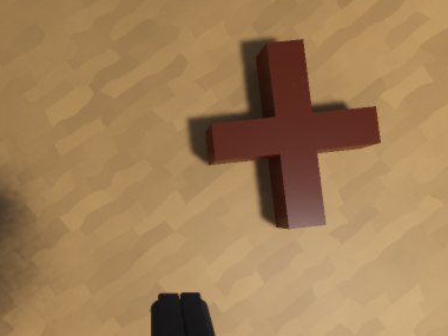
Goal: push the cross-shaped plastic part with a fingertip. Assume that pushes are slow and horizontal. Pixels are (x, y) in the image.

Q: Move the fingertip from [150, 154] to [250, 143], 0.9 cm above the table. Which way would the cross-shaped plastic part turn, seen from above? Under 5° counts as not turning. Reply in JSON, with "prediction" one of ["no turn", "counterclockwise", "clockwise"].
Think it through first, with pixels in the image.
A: In the image, it goes mostly right.
The center of mass is at [289, 136].
The push's line passes through the center of mass.
Pushing right, through the center of mass, slides it with almost no turn.
Answer: {"prediction": "no turn"}
